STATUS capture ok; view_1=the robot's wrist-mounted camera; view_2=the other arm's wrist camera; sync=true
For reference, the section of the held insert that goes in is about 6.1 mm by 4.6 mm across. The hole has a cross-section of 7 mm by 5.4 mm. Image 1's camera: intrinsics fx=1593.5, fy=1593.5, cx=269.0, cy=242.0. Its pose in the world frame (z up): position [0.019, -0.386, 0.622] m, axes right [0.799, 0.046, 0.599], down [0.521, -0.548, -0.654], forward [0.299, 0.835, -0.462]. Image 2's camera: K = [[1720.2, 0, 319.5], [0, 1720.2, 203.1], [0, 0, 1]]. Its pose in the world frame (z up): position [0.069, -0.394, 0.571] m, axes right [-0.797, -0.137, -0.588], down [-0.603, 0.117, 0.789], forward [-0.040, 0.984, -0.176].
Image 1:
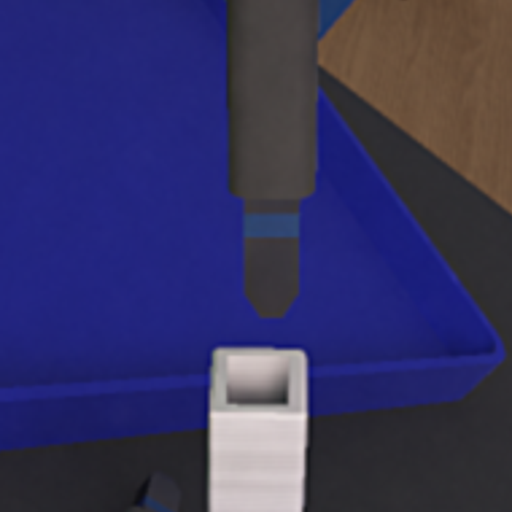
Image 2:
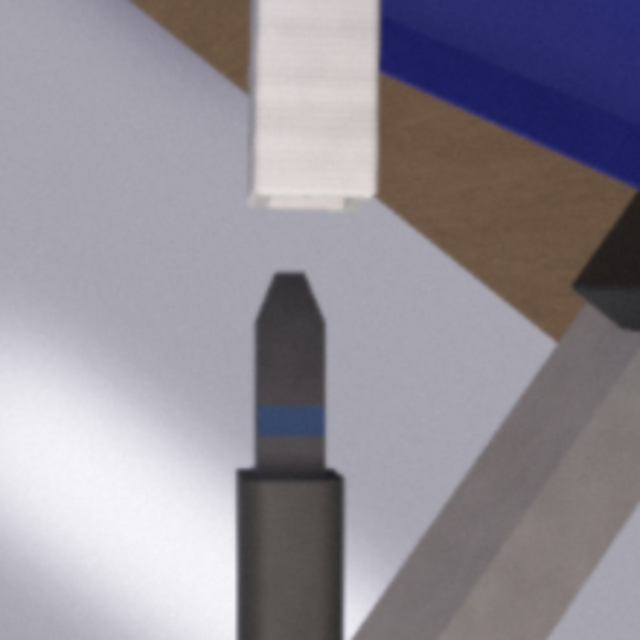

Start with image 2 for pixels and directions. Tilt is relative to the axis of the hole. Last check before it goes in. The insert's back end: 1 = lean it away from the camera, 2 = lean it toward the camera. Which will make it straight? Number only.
2
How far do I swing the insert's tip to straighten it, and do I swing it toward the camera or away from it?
2°, away from the camera
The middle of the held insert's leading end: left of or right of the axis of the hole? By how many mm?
1 mm left
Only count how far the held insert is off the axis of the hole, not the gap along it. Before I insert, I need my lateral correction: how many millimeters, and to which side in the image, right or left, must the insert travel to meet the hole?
1 mm, right
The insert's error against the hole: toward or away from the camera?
Away
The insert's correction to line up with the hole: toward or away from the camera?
Toward
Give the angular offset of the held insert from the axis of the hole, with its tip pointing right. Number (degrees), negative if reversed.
-1
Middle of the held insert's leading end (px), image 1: (271, 309)
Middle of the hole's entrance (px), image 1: (258, 380)
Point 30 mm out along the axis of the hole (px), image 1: (266, 66)
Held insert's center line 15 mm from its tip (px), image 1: (271, 155)
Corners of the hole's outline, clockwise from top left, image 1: (228, 355), (289, 356), (290, 405), (226, 404)
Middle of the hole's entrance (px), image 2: (309, 202)
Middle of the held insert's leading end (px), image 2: (289, 273)
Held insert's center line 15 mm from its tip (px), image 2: (289, 488)
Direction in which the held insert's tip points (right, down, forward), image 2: [0.00, -1.00, 0.07]
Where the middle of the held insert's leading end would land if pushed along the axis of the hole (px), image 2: (290, 208)
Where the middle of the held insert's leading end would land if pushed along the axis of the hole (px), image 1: (270, 351)
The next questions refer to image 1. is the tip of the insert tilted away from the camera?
no
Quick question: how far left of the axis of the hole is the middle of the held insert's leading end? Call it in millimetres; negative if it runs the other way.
-1
